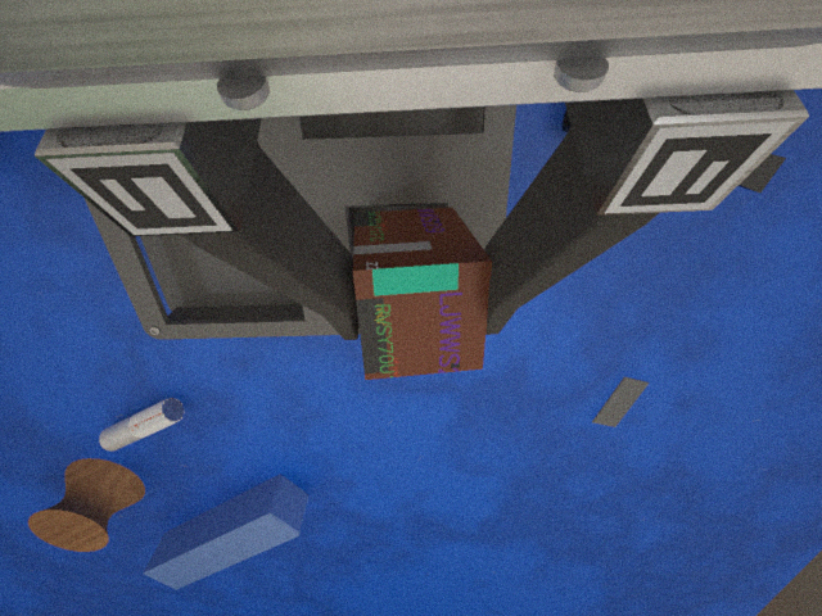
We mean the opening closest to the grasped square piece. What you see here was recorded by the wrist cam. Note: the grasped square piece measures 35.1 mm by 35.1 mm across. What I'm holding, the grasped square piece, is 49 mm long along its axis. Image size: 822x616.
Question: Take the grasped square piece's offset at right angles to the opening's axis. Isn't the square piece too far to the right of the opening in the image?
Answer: Yes

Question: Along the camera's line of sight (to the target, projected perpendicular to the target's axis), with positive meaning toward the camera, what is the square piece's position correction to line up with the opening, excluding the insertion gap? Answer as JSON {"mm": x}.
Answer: {"mm": -1.3}

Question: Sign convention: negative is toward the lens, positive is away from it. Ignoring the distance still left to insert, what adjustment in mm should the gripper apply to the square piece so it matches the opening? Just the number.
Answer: 1.3

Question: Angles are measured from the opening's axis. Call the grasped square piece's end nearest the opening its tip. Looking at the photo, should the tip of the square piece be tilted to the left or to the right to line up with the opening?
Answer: To the right.

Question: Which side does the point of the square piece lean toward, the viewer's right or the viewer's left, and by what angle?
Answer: The viewer's left, 6°

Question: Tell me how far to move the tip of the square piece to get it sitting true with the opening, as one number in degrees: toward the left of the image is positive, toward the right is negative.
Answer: -6°
